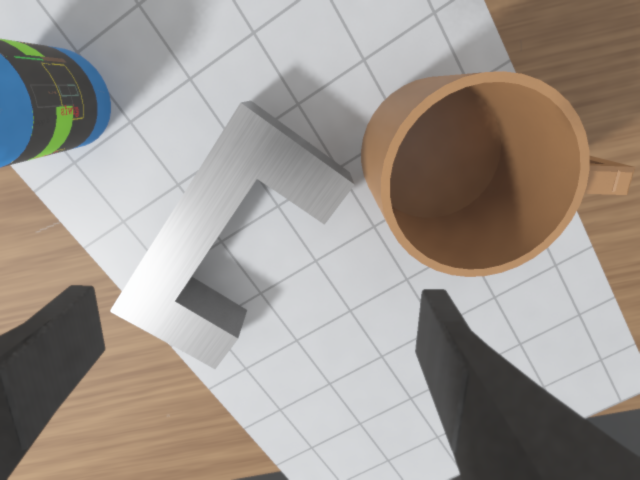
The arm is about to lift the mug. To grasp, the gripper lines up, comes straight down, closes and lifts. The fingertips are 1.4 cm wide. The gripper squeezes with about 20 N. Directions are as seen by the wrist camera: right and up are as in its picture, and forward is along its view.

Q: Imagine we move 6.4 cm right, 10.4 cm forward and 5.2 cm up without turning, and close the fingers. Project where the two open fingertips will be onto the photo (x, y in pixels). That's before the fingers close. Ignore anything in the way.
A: (353, 165) and (502, 168)

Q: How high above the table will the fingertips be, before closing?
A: 4.2 cm

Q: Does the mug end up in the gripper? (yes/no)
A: yes
